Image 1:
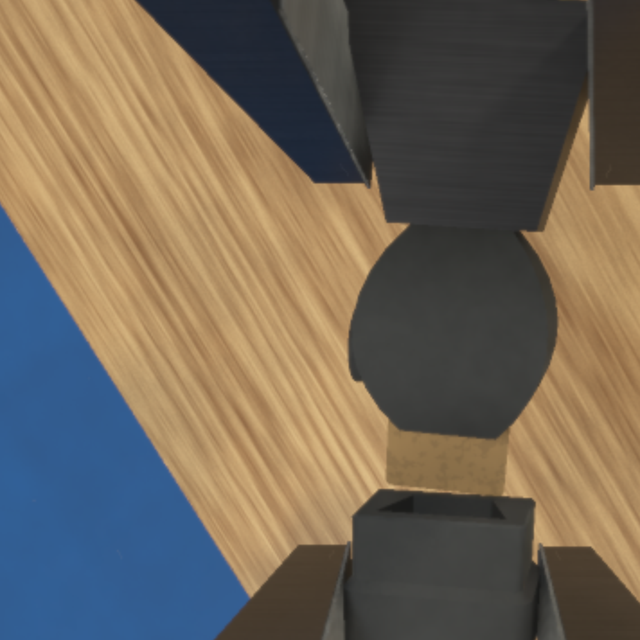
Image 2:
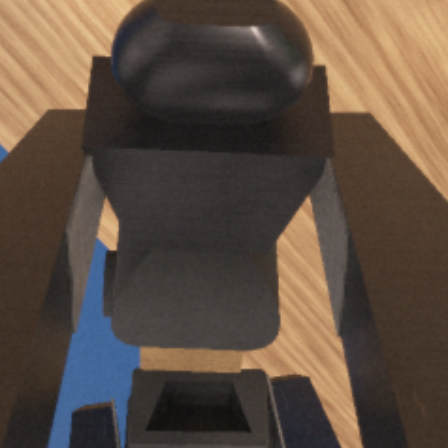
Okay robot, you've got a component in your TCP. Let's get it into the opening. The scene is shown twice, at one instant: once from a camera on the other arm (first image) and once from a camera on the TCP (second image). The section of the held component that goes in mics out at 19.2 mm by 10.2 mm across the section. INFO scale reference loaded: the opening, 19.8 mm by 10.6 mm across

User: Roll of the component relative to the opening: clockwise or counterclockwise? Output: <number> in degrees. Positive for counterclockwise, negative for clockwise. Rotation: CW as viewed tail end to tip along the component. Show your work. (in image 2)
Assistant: Across its tip, its midline runs from [146, 347] to [235, 351]
Matched to the opening, that would run from [146, 347] to [235, 351]
So it's rolled about 0°
=> 0
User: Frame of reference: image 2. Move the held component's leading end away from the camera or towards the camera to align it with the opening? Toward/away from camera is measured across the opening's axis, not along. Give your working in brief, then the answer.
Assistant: Image 2: tip at [191, 349], opening at [198, 406]
Image 1: tip at [449, 483], opening at [446, 505]
Let g be the gap along the axis, d the offset away from image 2's camera, and s the offset to the right in image 2
s ≈ -1.4 mm
In image 2 it looks 10.8 mm out along the axis: 0.48 g + 0.87 d + 0.01 s = 10.8
In image 1 it looks 3.7 mm out along the axis: 0.97 g + 0.26 d - 0.04 s = 3.7
Solving: g = 0.5 mm, d = 12.2 mm
=> Towards
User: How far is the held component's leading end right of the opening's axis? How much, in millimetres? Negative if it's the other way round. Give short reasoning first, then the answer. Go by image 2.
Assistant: Tip at [191, 349], opening at [198, 406]
Gap along the axis ≈ 0.6 mm
Pushed straight in, it lands at [191, 351]
Its miss has a component of 7.4 px left
Scale that way ≈ 5.21 px/mm
Offset = 7.4 / 5.21 = 1.4 mm
=> -1.4
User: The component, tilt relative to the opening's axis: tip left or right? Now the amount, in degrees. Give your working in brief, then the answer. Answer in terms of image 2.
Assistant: Tip at [191, 349]
50 mm back along its center line: [203, 180]
If it were straight, that would be at [189, 179]
The difference has a component of 14.2 px right
At about 6.32 px/mm, that's 14.2 / 6.32 = 2.2 mm
Its tail end leans asin(2.2 / 50) = 3° that way, so its tip points left
=> Left, 3°
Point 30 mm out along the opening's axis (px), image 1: [451, 300]
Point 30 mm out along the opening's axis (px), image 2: [198, 316]
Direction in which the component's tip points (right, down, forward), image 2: [-0.04, 0.65, 0.76]
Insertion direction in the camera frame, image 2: [0.01, 0.66, 0.76]
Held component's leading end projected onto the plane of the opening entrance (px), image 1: [449, 486]
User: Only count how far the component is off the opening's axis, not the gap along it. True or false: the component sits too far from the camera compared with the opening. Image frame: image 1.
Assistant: True
